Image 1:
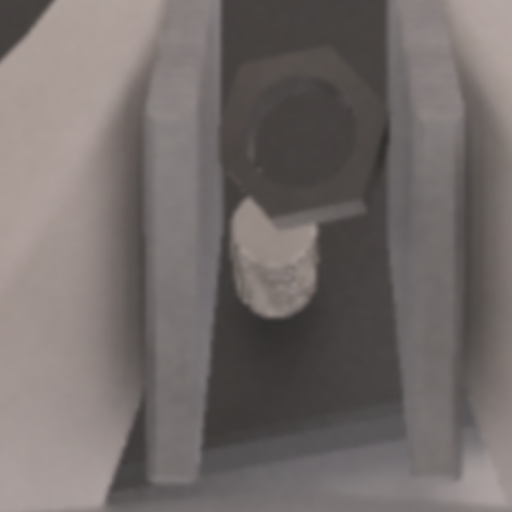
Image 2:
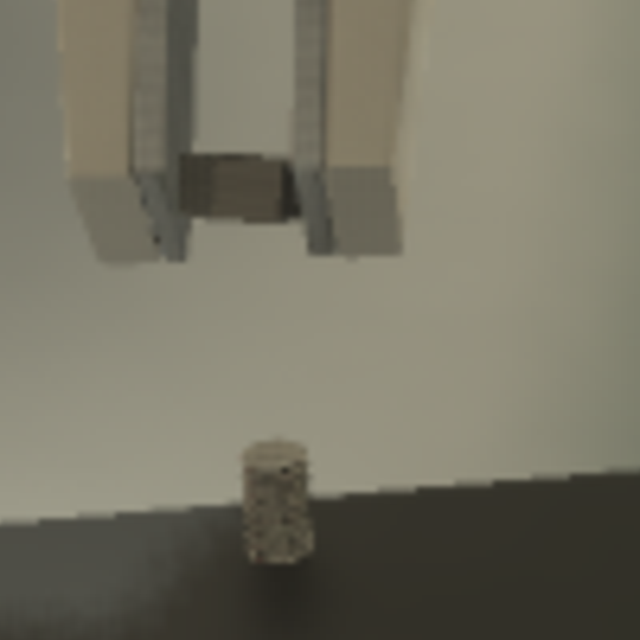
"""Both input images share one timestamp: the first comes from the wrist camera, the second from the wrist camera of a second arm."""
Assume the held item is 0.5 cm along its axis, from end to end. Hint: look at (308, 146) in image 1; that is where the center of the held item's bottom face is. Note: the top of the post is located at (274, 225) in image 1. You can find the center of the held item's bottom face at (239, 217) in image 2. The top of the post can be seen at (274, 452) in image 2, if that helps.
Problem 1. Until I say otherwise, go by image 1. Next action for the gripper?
Swing the held item's top 6° to the right and 15° away from the viewer, pivoting on its leading end. Move the held item 2.3 mm to the left and 3.8 mm away from the viewer. Then push it straight on.
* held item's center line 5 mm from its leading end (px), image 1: (300, 131)
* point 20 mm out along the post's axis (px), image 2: (263, 236)
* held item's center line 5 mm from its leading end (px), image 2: (243, 158)
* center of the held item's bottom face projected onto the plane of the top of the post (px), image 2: (250, 435)
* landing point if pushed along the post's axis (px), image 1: (308, 276)

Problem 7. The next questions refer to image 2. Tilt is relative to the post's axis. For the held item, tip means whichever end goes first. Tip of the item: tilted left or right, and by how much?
Left by 8°

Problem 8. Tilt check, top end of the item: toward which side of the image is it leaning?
Right

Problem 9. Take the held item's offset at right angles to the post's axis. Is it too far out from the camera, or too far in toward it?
Too far out from the camera, 4.0 mm.

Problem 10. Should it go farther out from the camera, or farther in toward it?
Farther in toward the camera, 4.0 mm.
